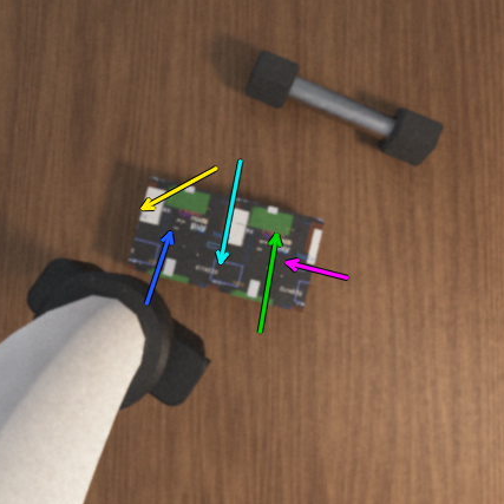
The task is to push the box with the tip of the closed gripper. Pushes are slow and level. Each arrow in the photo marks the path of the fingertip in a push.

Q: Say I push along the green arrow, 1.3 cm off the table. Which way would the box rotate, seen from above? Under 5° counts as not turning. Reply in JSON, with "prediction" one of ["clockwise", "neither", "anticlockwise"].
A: {"prediction": "anticlockwise"}
